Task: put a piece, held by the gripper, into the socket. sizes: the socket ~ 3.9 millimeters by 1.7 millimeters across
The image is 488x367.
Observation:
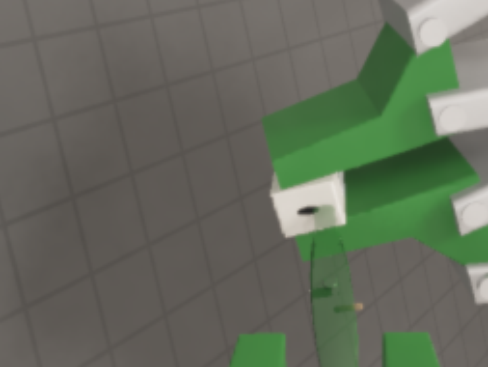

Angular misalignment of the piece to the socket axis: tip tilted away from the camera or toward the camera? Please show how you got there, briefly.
If it were straight, the piece would be seen about 29° from end-on
It's seen about 38° from end-on
Its rear end leans 38 - 29 = 9° away from the camera, so its tip points toward the camera
So: toward
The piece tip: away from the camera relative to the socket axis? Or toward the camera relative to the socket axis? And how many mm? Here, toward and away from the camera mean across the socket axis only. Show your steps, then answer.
Tip at [324, 208], socket at [308, 210]
Gap along the axis ≈ 0.3 mm
Pushed straight in, it lands at [324, 207]
Its miss has a component of 3.7 px toward the camera
Scale that way ≈ 5.35 px/mm
Offset = 3.7 / 5.35 = 0.7 mm
So: toward, 0.7 mm
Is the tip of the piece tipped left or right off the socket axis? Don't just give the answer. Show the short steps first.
Tip at [324, 208]
30 mm back along its center line: [336, 346]
If it were straight, that would be at [322, 317]
The difference has a component of 15.8 px right
At about 7.46 px/mm, that's 15.8 / 7.46 = 2.1 mm
Its rear end leans asin(2.1 / 30) = 4° that way, so its tip points left
So: left
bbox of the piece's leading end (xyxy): [313, 204, 334, 211]
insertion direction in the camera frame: [-0.01, -0.34, 0.94]
